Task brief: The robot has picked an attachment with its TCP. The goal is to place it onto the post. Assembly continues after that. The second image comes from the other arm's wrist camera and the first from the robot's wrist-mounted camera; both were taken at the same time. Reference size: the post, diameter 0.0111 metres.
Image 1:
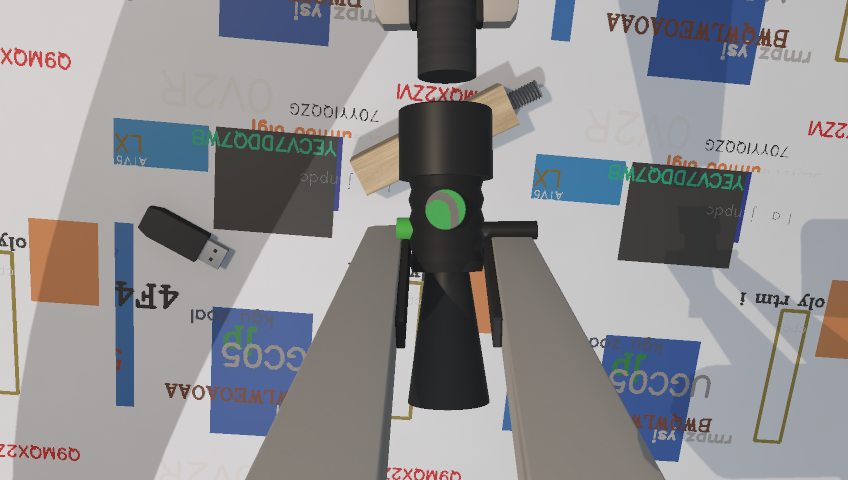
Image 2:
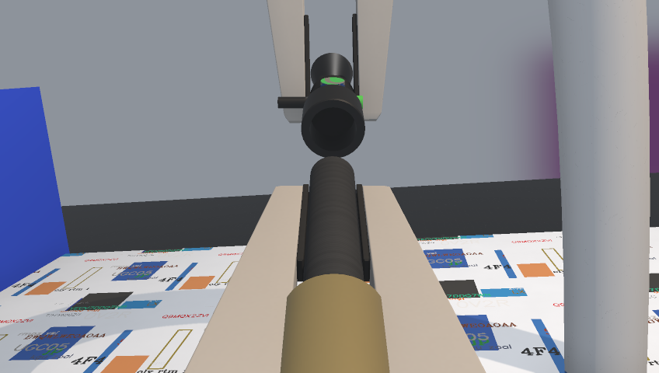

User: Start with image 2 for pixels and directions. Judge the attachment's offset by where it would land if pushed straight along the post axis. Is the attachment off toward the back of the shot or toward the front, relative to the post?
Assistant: Toward the front
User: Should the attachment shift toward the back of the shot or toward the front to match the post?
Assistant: Toward the back
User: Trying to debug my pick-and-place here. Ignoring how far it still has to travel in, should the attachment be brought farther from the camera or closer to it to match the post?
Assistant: Farther
